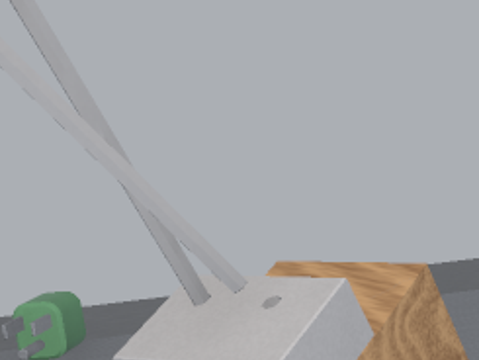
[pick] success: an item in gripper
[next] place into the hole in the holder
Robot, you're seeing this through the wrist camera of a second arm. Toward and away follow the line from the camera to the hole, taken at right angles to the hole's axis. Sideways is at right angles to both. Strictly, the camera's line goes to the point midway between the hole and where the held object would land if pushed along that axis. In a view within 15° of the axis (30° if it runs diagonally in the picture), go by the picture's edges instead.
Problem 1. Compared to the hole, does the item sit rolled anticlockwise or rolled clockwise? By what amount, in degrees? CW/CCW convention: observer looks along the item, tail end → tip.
Hard to tell from this view: probably between 27 deg clockwise and 17 deg anticlockwise. I'd look again from closer, or from another side.
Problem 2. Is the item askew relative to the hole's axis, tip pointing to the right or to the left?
Right
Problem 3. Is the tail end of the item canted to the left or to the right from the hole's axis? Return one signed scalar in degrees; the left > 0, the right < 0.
15
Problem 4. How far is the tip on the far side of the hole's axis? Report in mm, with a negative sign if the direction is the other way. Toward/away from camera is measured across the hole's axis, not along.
-0.1
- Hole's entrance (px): x=271, y=302
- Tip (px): x=240, y=286
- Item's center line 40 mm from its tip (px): x=43, y=93
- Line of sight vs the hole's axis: 60 deg
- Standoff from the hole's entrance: 5.2 mm
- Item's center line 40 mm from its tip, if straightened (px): x=110, y=58
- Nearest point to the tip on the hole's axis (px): x=257, y=277
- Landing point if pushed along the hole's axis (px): x=254, y=311
